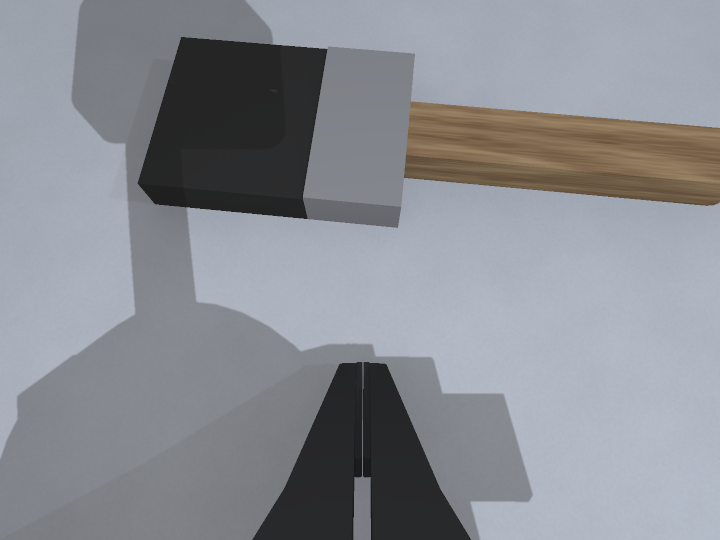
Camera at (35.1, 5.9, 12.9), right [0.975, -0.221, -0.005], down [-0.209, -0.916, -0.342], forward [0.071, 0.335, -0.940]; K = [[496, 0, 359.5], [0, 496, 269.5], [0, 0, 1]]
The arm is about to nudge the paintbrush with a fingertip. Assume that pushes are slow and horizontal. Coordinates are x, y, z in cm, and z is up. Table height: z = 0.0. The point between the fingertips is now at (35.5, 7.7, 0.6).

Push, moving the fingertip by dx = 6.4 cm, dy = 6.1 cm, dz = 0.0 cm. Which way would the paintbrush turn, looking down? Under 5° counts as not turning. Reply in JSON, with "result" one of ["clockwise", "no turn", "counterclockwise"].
{"result": "counterclockwise"}

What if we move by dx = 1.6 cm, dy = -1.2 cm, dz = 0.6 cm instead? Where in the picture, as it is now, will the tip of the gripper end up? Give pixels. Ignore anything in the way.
(442, 403)
